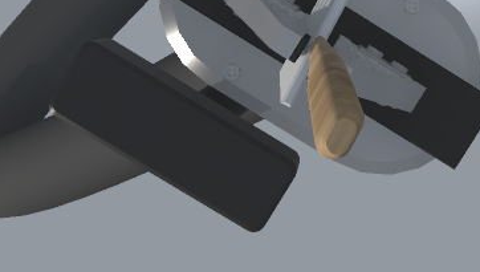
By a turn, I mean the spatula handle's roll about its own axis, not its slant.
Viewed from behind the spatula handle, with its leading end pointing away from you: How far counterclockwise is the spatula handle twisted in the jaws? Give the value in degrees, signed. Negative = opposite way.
-3
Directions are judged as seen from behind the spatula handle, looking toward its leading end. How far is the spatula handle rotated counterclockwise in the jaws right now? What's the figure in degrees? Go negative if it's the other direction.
-3
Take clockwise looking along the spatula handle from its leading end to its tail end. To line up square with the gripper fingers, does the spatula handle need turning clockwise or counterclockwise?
Clockwise
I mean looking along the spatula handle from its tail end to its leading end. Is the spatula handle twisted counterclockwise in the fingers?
No
